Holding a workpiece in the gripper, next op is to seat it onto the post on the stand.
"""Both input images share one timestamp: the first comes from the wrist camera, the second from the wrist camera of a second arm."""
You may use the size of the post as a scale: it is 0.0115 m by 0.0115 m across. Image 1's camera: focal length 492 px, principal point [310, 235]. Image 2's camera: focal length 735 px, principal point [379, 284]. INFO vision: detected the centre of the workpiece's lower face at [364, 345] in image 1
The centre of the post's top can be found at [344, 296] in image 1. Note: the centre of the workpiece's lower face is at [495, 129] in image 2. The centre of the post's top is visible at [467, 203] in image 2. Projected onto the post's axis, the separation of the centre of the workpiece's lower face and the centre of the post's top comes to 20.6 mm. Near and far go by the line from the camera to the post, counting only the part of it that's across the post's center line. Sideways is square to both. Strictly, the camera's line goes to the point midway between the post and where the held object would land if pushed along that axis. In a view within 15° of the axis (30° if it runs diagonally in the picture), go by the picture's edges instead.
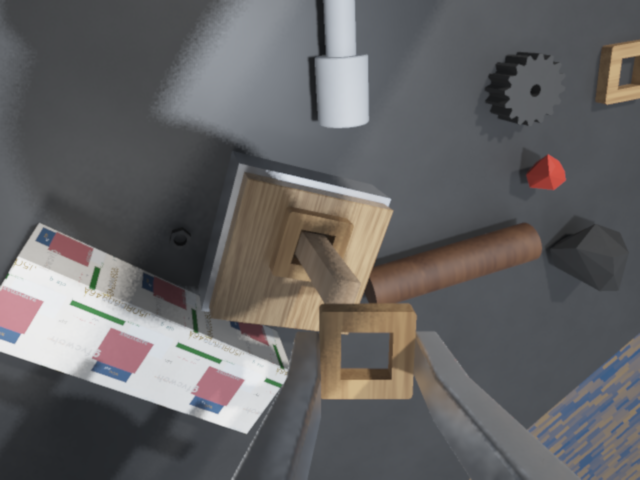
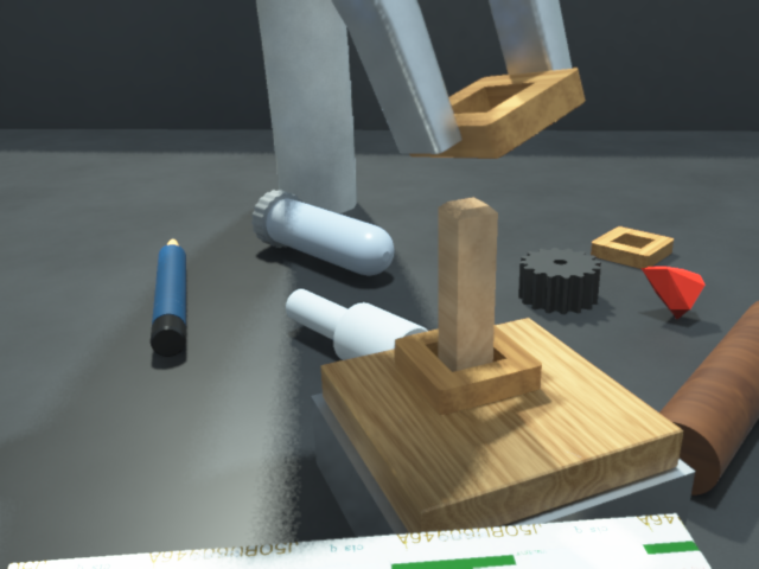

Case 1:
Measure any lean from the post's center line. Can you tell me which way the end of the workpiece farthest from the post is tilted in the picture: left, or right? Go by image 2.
Left
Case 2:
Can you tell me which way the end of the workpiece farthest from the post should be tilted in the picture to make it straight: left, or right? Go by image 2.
Right
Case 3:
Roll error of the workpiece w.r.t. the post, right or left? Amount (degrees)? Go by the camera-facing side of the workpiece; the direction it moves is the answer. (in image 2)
16 degrees right
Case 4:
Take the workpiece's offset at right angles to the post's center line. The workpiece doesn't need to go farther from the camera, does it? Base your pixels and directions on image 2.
Yes, it does.
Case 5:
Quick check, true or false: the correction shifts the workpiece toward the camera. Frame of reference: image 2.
False
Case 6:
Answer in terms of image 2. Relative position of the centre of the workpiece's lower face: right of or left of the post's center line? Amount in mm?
6 mm right
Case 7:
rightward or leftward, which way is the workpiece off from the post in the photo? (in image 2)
rightward
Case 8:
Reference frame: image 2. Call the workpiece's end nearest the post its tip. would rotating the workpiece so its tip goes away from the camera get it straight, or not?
no
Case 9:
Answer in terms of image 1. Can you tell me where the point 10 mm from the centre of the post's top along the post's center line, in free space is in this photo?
[353, 310]
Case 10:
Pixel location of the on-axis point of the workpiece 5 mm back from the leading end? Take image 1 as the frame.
[365, 352]
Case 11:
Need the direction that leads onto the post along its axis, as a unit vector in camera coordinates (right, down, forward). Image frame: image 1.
[-0.26, -0.38, 0.89]
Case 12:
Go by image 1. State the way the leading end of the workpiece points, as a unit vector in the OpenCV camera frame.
[0.00, -0.23, 0.97]
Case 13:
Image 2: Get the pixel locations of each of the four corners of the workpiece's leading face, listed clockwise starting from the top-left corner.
[407, 157], [492, 105], [588, 100], [498, 159]
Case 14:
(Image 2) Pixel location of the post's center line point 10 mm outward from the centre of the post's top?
[468, 166]
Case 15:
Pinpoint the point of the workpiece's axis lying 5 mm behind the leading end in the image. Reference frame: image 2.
[489, 110]
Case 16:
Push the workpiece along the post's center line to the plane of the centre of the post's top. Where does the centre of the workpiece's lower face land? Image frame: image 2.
[492, 210]
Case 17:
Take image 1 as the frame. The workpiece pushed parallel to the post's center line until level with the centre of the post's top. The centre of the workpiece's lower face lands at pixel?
[345, 315]
